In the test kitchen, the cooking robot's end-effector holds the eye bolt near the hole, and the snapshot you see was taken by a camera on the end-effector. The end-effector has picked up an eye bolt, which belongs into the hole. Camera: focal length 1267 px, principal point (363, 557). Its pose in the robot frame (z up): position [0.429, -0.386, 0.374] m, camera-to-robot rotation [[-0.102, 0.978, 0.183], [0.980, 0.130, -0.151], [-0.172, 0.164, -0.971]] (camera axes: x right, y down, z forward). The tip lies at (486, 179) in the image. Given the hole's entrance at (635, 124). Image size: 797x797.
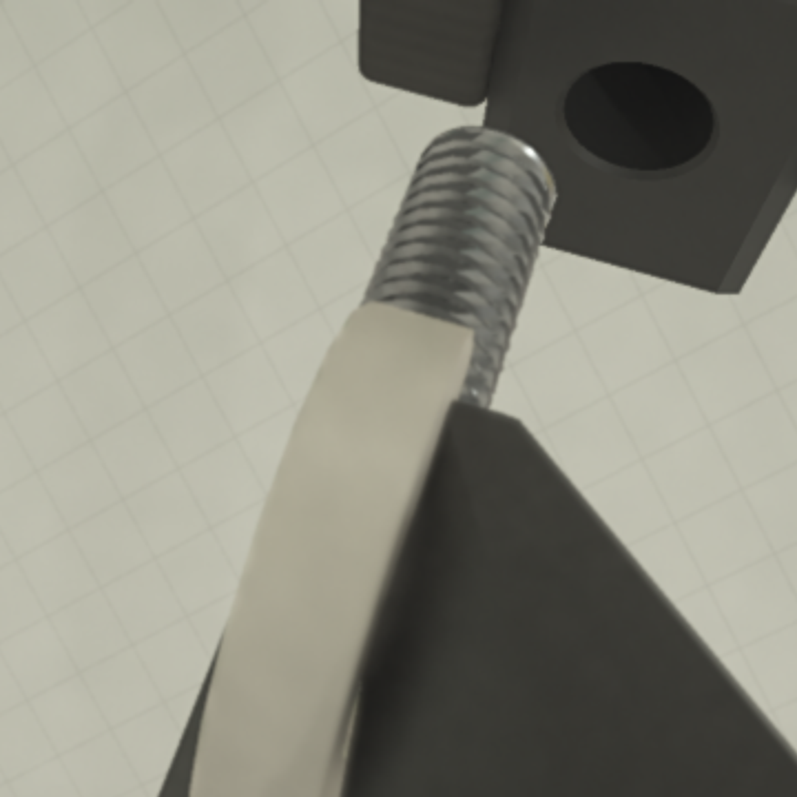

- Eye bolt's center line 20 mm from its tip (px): (405, 408)
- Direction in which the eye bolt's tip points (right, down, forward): [0.29, -0.84, 0.46]
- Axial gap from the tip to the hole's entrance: 0.78 cm
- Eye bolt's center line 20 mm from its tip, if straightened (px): (403, 430)
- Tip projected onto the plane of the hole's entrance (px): (515, 92)
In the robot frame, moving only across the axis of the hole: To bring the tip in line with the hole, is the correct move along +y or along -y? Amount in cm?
0.86 cm +y
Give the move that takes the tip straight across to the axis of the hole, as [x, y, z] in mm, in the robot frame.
[1.4, 8.6, -0.3]
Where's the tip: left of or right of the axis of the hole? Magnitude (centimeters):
0.87 cm left
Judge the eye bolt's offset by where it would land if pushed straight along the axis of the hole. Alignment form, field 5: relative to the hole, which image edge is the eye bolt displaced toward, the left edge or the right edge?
Left edge
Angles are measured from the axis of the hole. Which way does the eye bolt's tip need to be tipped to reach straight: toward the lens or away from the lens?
Toward the lens, by 7.5°.
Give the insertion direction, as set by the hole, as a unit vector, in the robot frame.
[-0.84, 0.12, -0.53]
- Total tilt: 7.5°
